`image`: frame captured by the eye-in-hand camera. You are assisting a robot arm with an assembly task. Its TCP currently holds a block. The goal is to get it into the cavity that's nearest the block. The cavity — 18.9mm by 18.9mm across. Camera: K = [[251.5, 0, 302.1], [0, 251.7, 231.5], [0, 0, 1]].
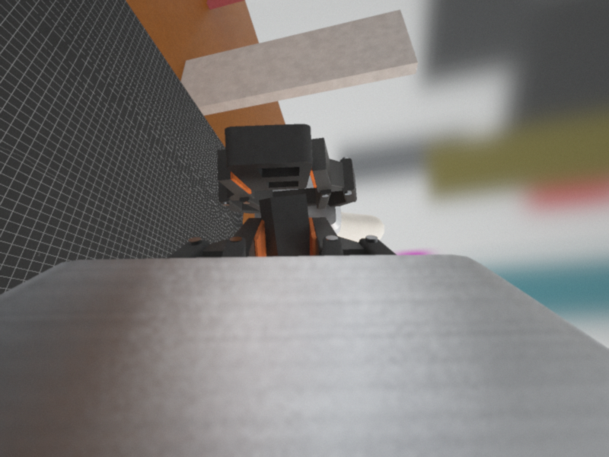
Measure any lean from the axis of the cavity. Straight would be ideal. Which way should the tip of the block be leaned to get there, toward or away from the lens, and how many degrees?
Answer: Away from the lens, 6.0°
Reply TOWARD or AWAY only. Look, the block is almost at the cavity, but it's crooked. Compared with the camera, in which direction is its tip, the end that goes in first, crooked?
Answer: TOWARD
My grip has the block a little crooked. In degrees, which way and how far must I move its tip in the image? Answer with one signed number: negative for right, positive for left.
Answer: -4.5°
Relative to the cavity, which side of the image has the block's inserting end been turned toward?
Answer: Left
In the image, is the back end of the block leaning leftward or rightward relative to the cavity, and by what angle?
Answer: Rightward, 4.5°
